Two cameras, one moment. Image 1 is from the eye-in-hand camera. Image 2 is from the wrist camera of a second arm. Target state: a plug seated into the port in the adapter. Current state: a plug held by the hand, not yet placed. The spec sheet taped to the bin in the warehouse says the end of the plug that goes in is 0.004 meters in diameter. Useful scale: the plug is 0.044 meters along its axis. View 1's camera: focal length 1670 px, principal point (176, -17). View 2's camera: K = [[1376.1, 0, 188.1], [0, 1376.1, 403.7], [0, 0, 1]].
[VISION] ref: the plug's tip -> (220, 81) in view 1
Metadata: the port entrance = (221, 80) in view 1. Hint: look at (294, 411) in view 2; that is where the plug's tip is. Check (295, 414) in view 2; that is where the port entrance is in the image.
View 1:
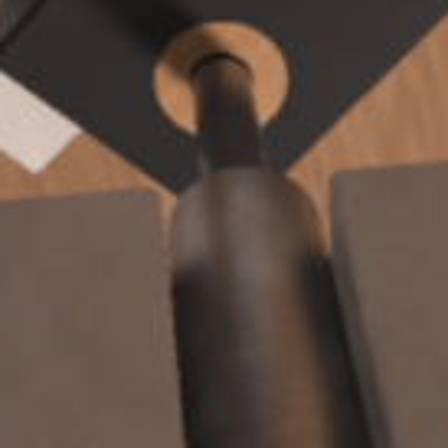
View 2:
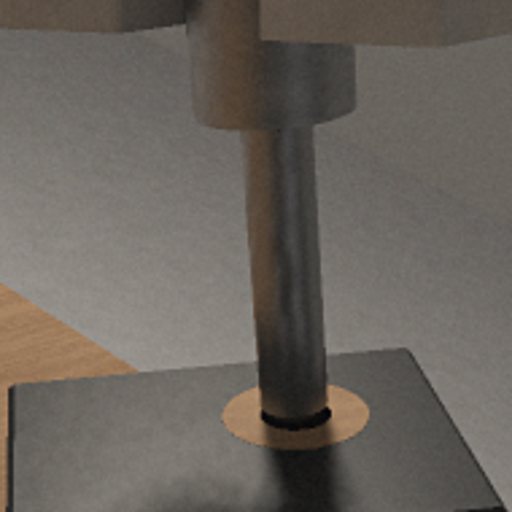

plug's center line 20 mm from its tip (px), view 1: (247, 254)
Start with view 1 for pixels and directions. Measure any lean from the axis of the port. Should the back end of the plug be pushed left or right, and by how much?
Left, 3.1°
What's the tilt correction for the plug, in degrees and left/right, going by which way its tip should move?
3.1° right
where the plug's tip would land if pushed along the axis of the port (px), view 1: (220, 79)
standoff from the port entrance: 0.2 mm
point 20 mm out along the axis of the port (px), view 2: (289, 78)
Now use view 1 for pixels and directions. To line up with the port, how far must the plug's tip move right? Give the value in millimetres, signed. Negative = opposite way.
0.0
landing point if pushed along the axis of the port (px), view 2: (294, 415)
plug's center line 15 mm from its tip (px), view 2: (278, 164)
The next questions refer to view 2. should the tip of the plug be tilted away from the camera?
yes
